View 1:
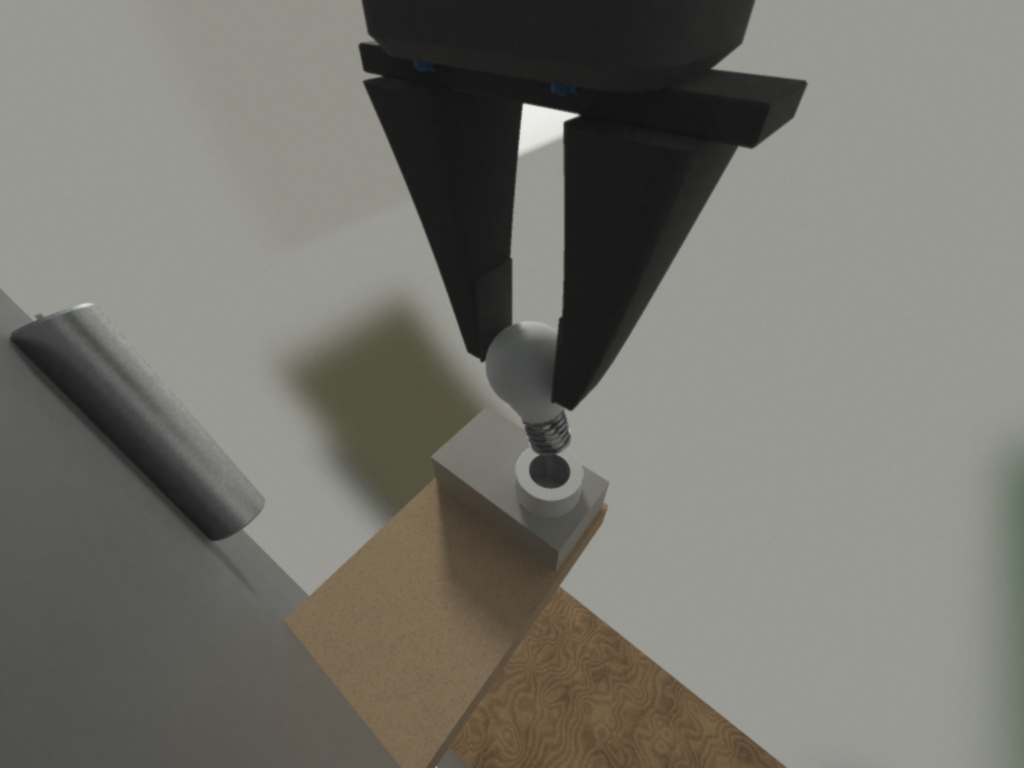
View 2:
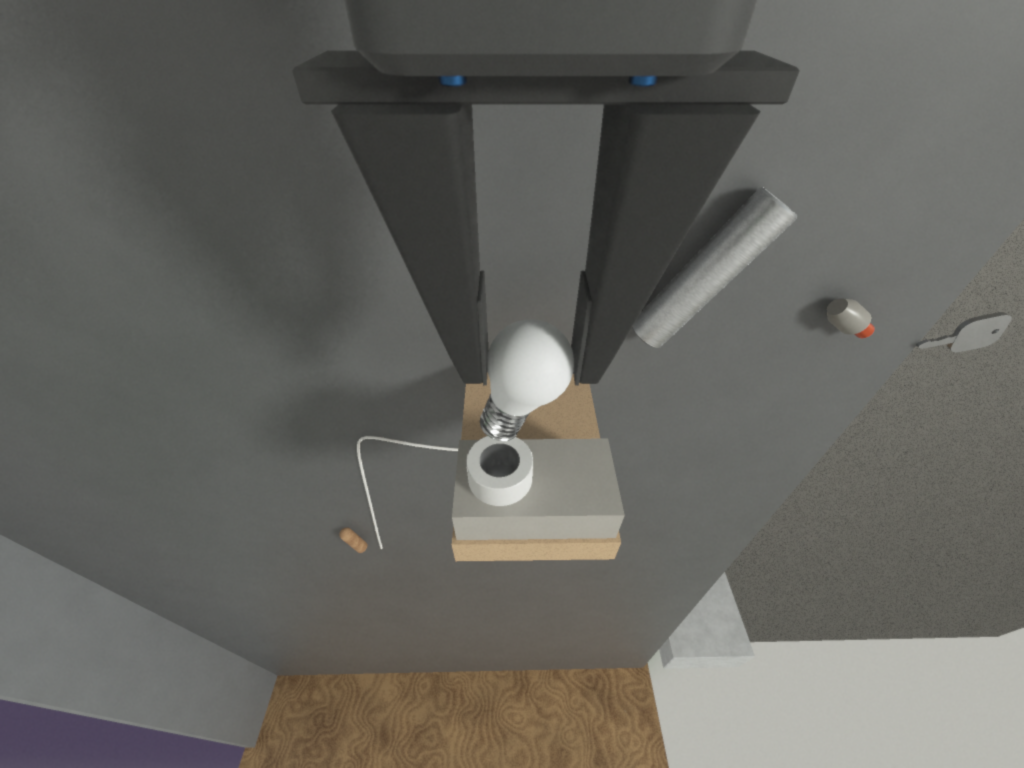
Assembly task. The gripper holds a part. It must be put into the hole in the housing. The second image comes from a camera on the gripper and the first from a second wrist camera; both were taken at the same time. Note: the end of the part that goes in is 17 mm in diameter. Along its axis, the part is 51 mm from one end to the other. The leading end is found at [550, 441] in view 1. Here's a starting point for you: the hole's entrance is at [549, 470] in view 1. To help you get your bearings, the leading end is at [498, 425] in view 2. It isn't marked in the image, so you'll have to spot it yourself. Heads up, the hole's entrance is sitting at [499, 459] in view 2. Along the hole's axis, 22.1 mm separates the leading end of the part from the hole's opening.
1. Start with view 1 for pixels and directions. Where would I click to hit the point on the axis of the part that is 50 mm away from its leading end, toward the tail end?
[518, 330]
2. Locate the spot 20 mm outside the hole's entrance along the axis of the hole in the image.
[552, 442]
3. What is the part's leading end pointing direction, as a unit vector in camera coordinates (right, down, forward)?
[0.26, 0.81, 0.53]
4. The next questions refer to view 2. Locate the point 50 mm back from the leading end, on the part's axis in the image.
[545, 333]
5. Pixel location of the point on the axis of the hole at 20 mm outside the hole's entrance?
[498, 431]
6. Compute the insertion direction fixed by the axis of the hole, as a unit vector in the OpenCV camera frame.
[0.00, 0.70, 0.71]
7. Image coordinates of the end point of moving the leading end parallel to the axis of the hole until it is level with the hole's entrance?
[499, 457]
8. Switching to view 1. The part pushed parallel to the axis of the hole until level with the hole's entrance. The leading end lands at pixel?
[547, 472]
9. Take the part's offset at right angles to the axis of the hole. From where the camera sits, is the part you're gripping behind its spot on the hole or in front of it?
In front
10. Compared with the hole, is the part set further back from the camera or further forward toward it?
Further forward
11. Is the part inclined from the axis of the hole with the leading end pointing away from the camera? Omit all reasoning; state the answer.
no
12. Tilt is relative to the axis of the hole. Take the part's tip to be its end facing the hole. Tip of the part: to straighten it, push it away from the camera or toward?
Away
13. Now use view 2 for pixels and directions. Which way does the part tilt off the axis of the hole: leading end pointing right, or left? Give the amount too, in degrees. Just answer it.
left, 19°
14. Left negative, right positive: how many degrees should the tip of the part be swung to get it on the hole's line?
19°
